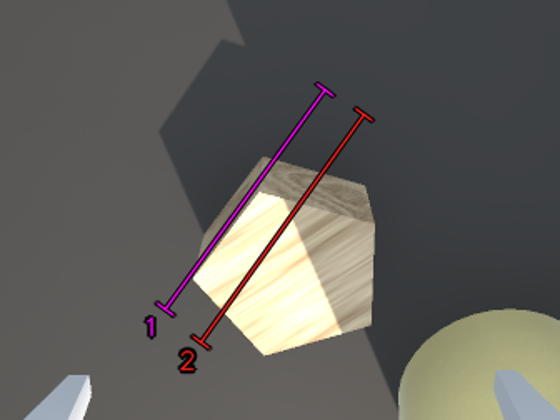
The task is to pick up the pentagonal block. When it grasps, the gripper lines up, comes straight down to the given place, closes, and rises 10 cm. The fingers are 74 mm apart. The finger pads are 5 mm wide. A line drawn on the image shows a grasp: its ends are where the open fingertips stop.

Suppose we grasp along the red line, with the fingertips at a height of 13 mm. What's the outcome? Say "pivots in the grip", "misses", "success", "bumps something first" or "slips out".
success
